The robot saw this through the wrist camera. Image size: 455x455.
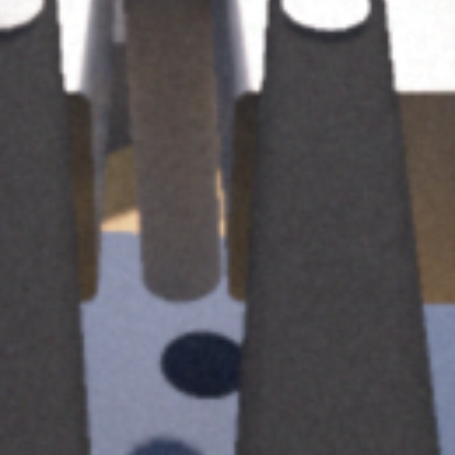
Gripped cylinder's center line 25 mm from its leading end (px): (169, 39)
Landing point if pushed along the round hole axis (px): (176, 366)
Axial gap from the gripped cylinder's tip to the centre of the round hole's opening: 11 mm
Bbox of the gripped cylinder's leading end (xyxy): [142, 250, 222, 305]
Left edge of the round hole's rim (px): (160, 360)
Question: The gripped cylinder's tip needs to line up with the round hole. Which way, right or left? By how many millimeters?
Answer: Right, 3 mm
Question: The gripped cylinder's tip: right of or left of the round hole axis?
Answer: Left
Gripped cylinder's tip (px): (182, 277)
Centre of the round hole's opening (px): (205, 364)
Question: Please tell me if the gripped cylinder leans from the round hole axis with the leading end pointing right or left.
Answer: Right
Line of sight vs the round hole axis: 46°
